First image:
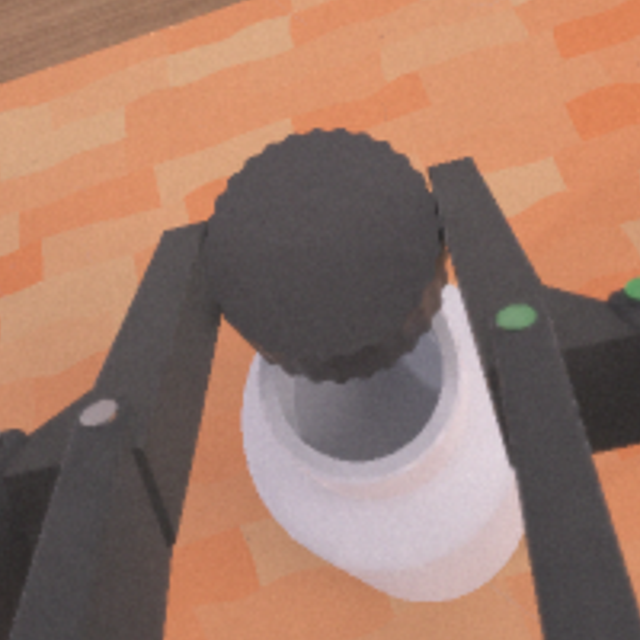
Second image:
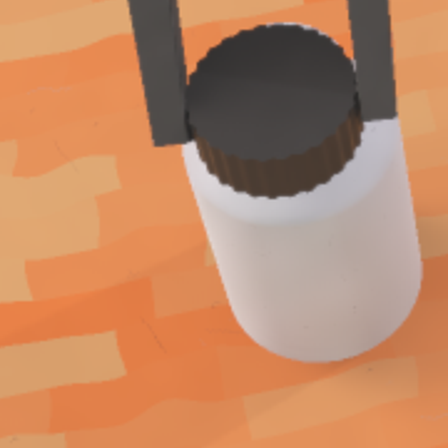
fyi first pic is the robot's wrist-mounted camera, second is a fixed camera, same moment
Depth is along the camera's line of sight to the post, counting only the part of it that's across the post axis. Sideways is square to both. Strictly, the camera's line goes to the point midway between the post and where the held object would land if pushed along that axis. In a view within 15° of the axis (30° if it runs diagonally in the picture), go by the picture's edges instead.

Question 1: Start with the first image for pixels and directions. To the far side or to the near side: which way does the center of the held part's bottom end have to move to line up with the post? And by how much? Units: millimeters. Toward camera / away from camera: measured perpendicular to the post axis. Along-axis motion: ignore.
17 mm to the near side
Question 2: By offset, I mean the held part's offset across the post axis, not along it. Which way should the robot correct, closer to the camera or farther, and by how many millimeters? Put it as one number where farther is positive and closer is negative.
-17 mm
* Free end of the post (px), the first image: x=357, y=368
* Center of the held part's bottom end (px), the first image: x=336, y=266
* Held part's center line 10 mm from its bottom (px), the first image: x=325, y=246
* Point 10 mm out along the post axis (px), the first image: x=347, y=351
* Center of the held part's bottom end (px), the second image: x=280, y=128
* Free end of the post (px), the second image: x=277, y=78
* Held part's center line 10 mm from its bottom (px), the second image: x=274, y=104
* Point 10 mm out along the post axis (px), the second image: x=271, y=54
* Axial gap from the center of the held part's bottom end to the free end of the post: 3 mm
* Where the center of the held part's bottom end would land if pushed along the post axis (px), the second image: x=282, y=136
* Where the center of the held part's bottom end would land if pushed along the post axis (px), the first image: x=339, y=273
